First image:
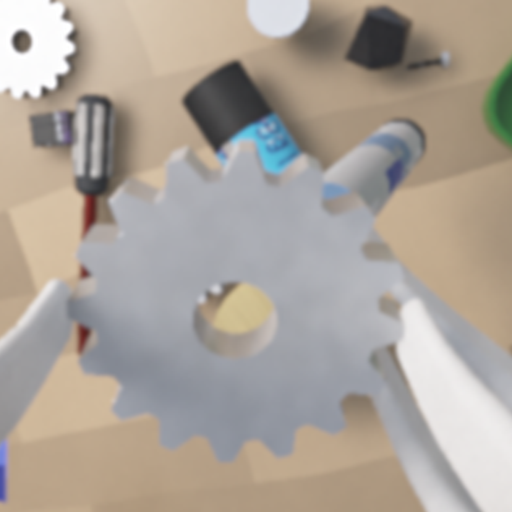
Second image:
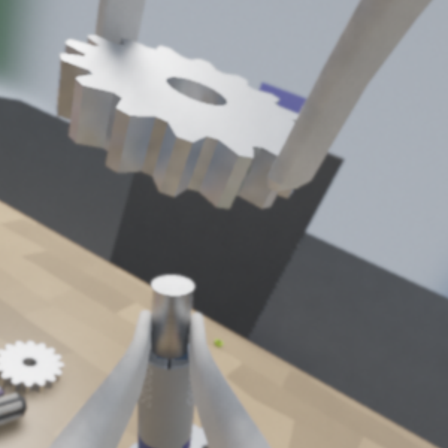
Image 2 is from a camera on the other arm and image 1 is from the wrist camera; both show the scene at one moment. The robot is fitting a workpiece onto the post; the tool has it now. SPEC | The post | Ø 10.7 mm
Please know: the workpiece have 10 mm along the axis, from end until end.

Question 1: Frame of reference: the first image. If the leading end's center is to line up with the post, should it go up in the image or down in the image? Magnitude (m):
down, 0.0016 m

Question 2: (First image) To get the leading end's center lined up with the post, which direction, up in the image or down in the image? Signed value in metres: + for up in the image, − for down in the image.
-0.0016
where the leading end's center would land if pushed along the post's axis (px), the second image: [173, 281]
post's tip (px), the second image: [172, 285]
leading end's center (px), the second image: [182, 137]
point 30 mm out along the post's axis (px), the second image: [179, 163]
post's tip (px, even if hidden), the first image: [302, 245]
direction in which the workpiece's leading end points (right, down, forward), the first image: [0.04, -0.37, 0.93]
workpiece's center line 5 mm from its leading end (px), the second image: [189, 114]

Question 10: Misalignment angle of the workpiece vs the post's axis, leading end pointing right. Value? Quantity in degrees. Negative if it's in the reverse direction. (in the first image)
-21
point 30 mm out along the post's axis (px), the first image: [253, 296]
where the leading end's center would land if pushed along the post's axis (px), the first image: [296, 238]
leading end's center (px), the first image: [236, 297]
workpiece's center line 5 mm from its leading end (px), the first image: [235, 309]
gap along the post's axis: 0.0350 m

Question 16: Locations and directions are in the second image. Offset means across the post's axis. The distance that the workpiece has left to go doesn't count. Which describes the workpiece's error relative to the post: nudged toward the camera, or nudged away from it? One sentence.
It's nudged away from the camera.

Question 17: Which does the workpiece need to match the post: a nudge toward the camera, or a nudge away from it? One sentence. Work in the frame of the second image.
It needs a nudge toward the camera.
